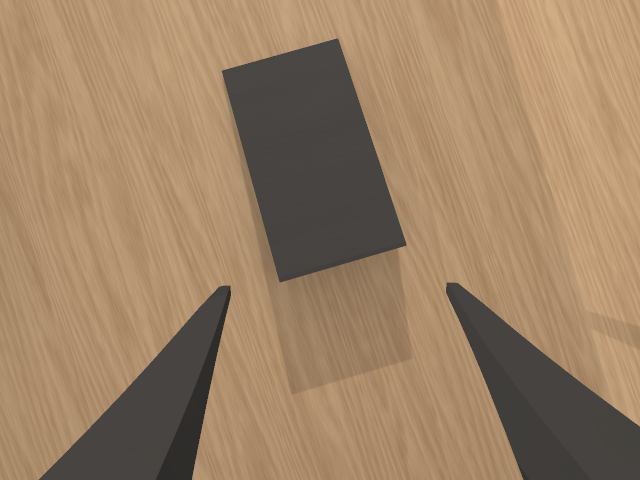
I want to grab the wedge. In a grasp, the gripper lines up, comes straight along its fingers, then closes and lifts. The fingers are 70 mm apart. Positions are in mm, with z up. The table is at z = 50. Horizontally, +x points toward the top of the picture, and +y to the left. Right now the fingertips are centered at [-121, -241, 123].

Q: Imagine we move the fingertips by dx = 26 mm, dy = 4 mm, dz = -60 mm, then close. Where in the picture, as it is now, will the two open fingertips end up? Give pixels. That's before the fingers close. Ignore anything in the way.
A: [243, 219] and [400, 217]

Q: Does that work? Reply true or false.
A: true

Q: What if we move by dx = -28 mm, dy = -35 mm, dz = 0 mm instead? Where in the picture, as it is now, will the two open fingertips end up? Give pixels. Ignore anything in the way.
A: [340, 376] and [553, 372]

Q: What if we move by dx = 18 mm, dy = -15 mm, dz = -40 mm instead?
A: [284, 235] and [455, 233]
